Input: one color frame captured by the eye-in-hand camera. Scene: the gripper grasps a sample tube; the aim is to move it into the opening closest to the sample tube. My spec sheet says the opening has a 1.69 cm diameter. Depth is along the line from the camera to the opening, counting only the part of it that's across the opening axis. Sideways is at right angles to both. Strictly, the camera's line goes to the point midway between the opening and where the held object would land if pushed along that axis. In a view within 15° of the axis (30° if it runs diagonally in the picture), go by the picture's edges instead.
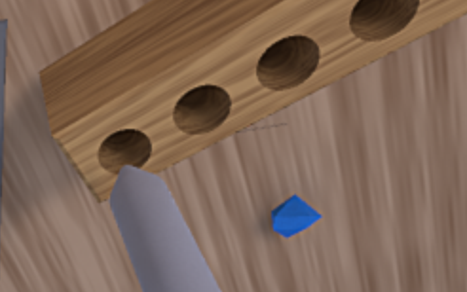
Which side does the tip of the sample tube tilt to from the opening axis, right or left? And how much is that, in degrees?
Left, 3 degrees

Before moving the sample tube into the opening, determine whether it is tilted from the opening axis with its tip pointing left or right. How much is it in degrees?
Left, 3 degrees

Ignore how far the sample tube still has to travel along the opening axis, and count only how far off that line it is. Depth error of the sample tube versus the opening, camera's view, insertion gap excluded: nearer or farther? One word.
nearer

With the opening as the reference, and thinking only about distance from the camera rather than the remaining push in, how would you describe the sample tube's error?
Closer to the camera than the target

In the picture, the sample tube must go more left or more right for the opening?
More right

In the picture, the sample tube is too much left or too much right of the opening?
Too much left

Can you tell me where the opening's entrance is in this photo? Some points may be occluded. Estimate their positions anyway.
(124,152)

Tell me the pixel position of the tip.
(126,170)

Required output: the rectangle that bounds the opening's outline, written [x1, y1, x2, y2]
[97, 128, 151, 174]

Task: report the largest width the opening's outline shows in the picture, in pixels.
56 px

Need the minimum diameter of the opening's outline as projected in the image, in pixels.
44 px

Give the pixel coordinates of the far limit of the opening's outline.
(131,172)

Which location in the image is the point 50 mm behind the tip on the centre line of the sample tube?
(172,273)

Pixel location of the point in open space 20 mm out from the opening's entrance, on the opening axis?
(136,185)

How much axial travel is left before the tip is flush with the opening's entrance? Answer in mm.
15.3 mm

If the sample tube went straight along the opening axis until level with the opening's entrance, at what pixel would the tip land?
(118,146)

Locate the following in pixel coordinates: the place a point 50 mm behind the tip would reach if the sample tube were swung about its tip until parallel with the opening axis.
(162,274)
